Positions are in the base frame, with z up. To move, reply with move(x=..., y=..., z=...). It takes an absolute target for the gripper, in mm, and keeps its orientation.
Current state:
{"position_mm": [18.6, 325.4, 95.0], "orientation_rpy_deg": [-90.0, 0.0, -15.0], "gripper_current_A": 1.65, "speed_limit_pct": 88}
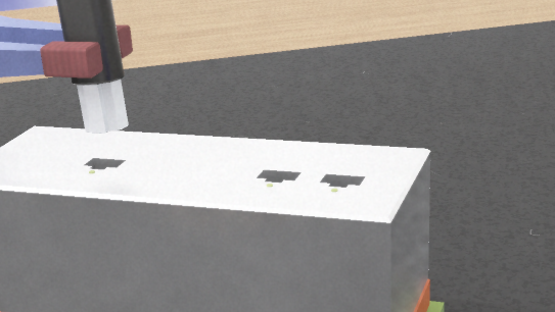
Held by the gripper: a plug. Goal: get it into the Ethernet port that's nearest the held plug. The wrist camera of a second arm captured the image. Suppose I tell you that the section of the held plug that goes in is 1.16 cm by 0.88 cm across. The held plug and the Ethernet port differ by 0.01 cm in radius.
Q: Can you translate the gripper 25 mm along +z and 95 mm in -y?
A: move(x=18.6, y=230.4, z=120.0)
